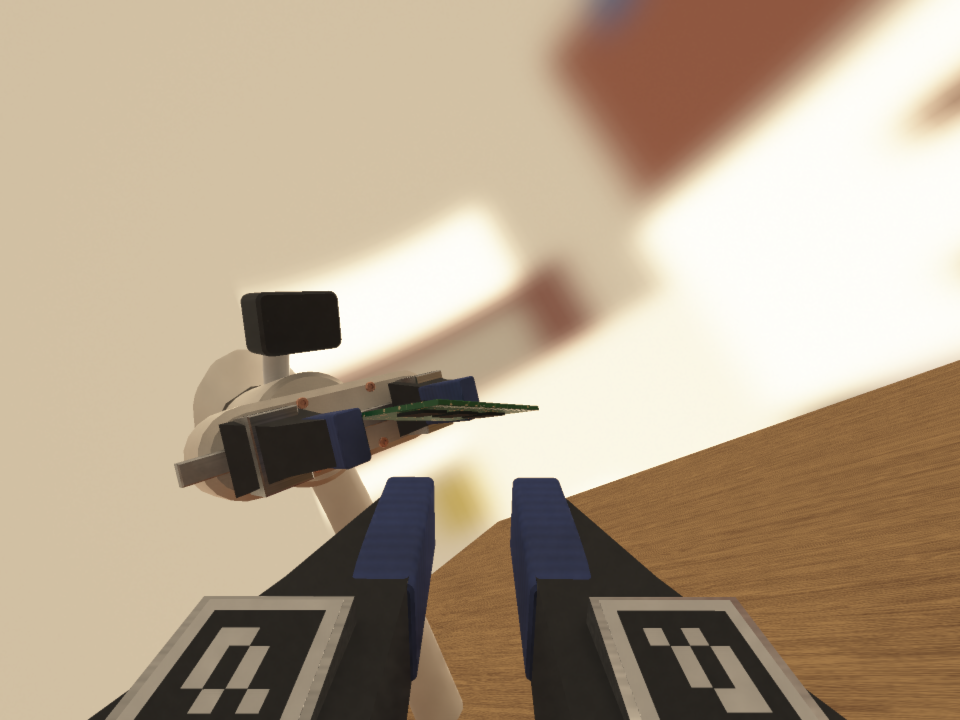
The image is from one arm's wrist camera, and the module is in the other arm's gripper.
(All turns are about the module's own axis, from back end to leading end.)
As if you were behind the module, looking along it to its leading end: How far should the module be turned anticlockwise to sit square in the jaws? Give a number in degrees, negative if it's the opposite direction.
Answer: -16
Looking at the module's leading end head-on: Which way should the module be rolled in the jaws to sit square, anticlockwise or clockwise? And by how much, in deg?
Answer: Anticlockwise, 16°
